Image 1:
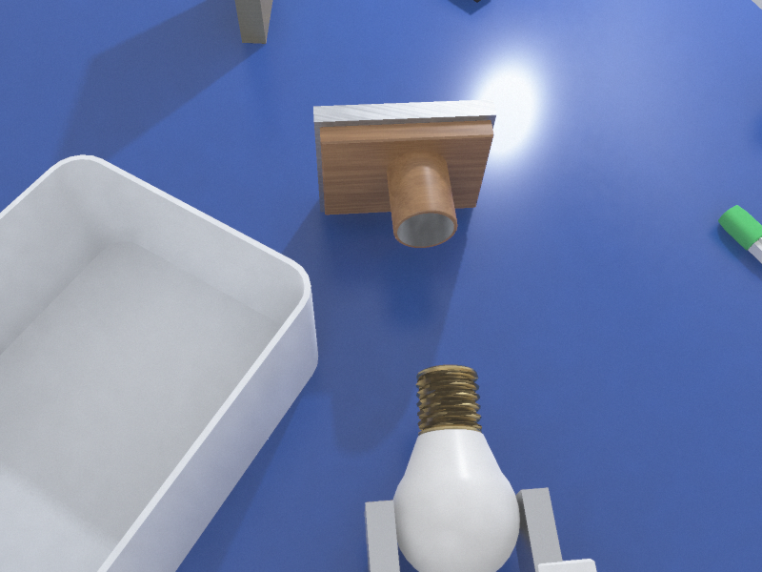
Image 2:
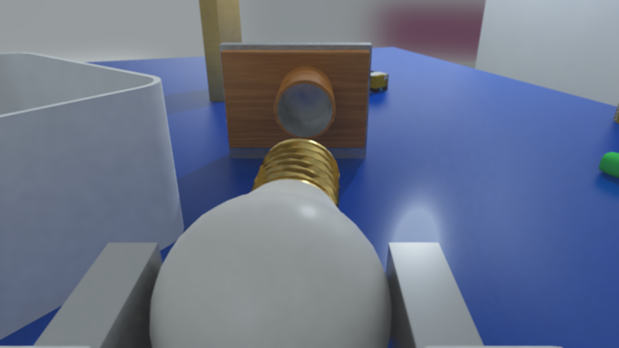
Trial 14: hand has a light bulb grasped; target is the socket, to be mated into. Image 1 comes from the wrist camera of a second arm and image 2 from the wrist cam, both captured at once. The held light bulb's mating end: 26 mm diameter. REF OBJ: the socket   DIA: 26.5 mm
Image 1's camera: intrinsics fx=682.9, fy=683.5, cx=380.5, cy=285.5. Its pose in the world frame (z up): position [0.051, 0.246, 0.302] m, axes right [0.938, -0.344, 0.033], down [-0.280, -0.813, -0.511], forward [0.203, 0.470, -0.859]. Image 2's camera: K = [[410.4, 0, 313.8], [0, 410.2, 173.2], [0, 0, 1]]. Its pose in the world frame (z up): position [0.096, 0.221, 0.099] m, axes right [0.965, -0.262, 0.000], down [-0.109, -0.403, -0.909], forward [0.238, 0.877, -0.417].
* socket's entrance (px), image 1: [425, 230]
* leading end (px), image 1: [446, 373]
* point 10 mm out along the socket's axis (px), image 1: [428, 248]
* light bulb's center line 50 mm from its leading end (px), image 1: [454, 500]
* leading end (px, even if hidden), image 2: [300, 172]
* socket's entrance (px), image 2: [304, 111]
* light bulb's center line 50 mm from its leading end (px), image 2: [277, 286]
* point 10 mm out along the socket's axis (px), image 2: [304, 117]
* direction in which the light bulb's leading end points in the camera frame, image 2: [0.07, -0.50, 0.86]
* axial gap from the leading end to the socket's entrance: 72 mm
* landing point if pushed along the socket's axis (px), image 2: [304, 110]
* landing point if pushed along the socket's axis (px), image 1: [425, 230]

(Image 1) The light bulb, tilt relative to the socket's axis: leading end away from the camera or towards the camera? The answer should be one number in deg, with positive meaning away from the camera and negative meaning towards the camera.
-5

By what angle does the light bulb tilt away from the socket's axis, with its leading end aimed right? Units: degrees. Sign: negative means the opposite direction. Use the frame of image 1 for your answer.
+5

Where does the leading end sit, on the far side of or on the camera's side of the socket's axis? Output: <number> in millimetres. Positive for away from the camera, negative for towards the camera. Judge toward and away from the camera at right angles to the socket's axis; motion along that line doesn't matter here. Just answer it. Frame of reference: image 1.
0
